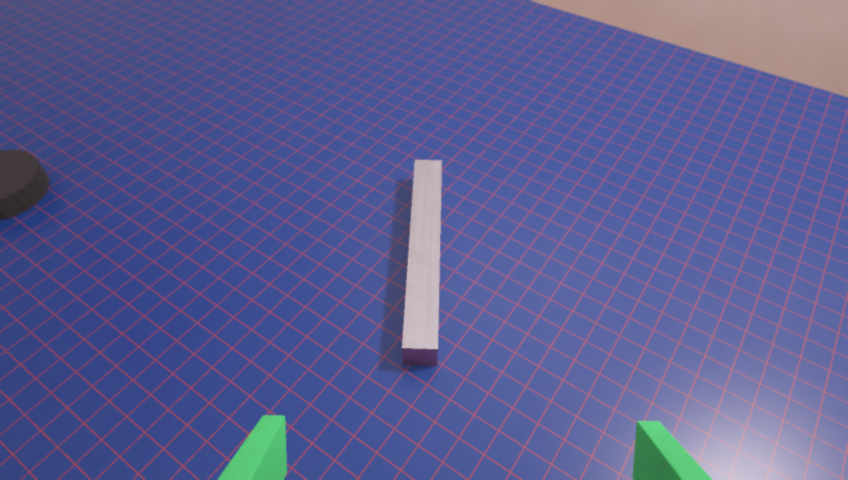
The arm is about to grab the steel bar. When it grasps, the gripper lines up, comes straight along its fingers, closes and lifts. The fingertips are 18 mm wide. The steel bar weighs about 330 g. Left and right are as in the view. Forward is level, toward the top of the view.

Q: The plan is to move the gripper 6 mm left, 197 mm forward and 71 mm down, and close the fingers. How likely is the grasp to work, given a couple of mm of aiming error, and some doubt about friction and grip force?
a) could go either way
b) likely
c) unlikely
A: a
